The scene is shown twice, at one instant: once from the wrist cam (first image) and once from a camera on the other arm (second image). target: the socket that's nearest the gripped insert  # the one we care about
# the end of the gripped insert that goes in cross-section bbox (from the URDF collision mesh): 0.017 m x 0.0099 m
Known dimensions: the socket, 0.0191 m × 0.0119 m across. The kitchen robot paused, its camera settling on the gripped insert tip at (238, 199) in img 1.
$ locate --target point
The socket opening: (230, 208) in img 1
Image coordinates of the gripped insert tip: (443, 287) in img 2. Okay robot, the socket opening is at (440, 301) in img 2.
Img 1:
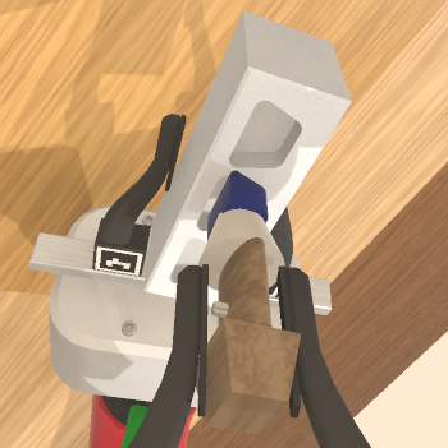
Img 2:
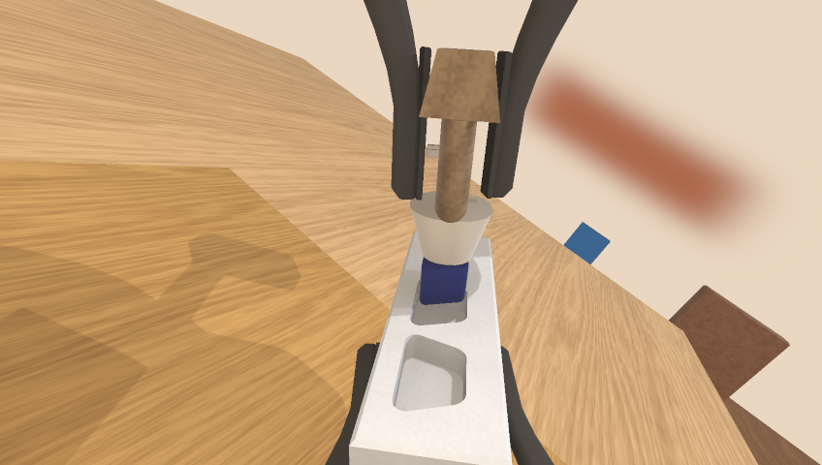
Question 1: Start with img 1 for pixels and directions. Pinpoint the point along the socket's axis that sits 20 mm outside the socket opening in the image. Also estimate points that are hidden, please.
(231, 275)
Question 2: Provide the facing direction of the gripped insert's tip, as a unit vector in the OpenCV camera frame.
[-0.01, -0.62, 0.79]
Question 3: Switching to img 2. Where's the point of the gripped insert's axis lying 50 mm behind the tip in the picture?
(465, 53)
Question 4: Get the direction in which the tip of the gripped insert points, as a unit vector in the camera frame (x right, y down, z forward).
[-0.05, 0.90, 0.43]
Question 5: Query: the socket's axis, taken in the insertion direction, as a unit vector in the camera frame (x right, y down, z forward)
[-0.05, 0.90, 0.43]
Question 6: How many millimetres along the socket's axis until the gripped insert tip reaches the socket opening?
1 mm
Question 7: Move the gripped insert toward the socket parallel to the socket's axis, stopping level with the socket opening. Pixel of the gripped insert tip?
(443, 290)
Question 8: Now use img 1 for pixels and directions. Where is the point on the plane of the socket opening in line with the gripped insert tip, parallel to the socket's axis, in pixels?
(238, 196)
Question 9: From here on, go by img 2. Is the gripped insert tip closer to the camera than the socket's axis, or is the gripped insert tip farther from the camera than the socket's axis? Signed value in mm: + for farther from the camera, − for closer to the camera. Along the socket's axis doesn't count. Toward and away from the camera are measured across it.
+5
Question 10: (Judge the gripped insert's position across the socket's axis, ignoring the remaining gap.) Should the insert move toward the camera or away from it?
toward
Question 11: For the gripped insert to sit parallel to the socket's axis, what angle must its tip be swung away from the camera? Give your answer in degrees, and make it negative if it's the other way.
0.0
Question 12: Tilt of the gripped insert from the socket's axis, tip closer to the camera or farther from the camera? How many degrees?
0.0°
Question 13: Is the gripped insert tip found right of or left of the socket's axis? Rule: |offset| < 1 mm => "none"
none
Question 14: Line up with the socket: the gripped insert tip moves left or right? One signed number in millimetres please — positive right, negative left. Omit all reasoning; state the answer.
0
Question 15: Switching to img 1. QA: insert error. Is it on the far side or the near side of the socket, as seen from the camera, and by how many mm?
Near side, 4 mm
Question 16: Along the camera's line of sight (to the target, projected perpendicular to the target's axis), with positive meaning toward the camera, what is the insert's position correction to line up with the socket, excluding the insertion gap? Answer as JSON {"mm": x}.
{"mm": -4}
